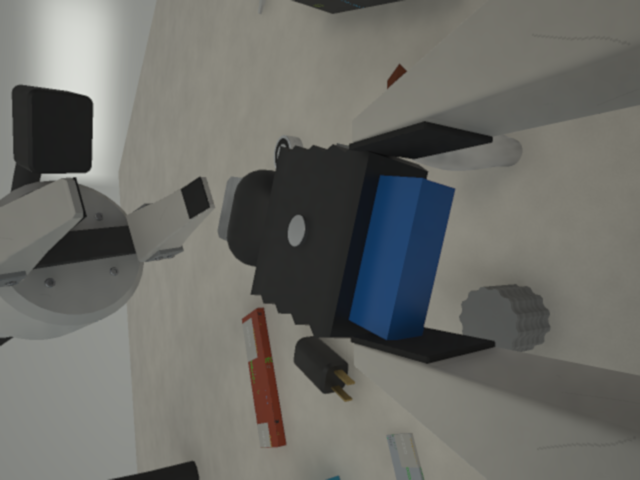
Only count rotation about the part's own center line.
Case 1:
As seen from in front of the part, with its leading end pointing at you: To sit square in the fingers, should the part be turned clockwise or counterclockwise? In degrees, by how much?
Clockwise, 8 deg
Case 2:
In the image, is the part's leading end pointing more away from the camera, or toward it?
Away
